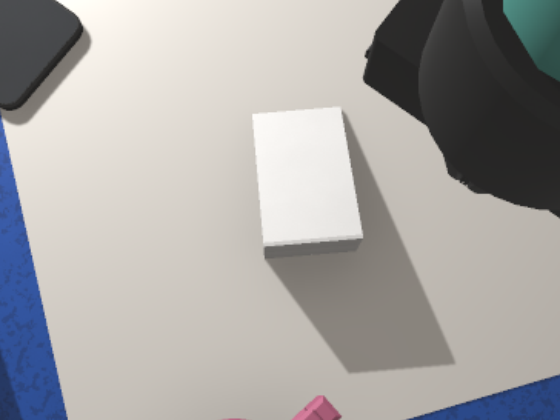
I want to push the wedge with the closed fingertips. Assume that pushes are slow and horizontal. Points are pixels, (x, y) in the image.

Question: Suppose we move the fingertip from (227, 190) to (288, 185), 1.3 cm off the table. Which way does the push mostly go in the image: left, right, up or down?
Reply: right

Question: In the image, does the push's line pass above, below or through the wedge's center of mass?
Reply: Above it

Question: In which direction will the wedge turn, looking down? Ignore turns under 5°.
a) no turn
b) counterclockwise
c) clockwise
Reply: c
